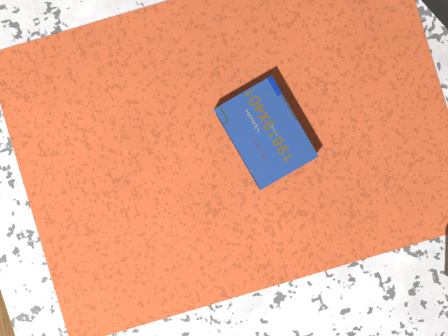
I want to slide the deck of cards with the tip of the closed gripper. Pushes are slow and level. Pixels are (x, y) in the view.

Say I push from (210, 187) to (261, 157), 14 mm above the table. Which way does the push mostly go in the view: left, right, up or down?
right

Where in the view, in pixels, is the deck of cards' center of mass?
(265, 132)

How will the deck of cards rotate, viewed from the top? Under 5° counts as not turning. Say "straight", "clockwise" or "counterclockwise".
counterclockwise
